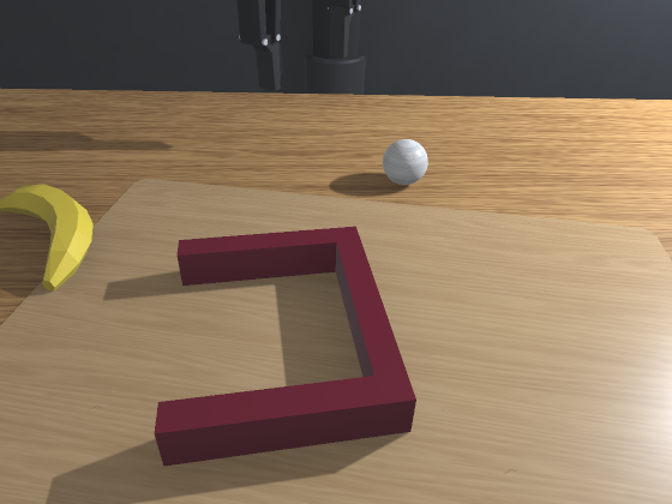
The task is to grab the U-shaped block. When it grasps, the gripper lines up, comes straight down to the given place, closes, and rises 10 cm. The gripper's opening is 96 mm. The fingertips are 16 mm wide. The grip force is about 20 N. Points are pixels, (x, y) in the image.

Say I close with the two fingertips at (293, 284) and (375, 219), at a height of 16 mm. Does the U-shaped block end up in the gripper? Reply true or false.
true
